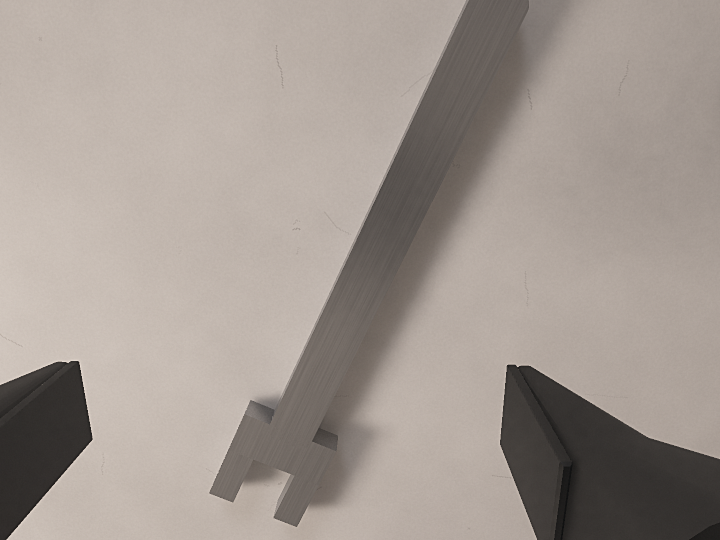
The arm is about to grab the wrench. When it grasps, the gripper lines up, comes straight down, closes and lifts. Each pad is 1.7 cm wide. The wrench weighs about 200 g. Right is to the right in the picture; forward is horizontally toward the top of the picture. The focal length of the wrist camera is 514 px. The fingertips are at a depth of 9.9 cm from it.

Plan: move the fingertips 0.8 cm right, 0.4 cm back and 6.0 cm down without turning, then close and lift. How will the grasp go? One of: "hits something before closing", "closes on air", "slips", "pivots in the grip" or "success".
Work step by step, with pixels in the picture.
Open fingertips: (218, 307) and (479, 308)
Their height above the table: 0.5 cm
Way in: clear.
The fingers overlap it by 0.3 cm from their tips.
Width at the pads: 2.3 cm
Once gripped, the pads press on it head-on.
Weight: about 200 g
Center of mass: (350, 307), 0.0 cm horizontally from the middle of where it's gripped
The pads can hold that.
Answer: success

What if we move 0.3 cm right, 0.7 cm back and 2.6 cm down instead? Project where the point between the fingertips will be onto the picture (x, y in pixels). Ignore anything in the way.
(321, 373)

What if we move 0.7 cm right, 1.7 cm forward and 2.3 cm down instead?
(338, 280)

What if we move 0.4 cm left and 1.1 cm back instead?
(277, 452)

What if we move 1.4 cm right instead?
(365, 403)

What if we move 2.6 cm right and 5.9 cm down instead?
(407, 298)

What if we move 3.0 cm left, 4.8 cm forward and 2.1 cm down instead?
(154, 137)
